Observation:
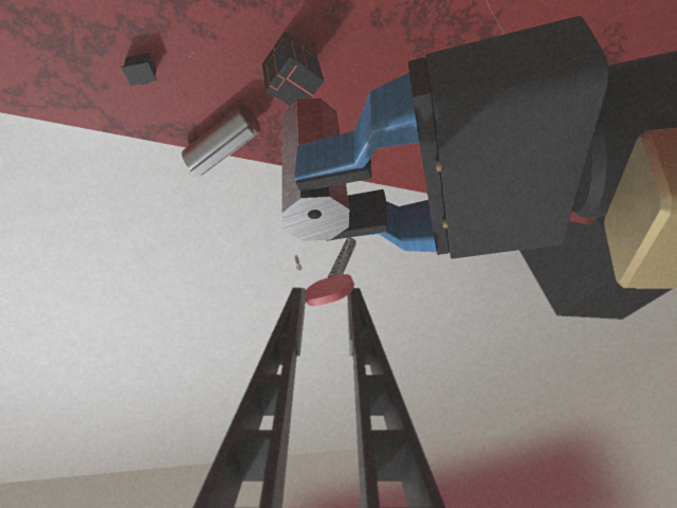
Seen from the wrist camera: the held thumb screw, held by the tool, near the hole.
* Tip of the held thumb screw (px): x=350, y=242
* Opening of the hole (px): x=314, y=214
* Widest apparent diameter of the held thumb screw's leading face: 11 px
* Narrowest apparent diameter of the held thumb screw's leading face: 10 px
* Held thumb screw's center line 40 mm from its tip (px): x=325, y=296
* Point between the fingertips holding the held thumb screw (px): x=326, y=295
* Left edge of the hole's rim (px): x=307, y=215
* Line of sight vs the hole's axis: 49 degrees
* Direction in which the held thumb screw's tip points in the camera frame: [0.24, -0.48, 0.85]
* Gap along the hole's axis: 6.0 mm
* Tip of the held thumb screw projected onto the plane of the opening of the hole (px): x=349, y=231
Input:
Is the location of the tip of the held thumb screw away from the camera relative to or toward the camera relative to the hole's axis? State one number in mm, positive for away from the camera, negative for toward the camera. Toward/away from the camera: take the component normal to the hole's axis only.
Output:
12.9
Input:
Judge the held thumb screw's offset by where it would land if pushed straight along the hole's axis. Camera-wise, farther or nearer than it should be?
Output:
Farther
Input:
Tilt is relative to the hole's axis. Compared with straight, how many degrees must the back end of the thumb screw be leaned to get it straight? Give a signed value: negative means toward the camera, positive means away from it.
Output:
+26°
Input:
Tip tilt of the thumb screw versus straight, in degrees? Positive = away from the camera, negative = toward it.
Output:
+26°
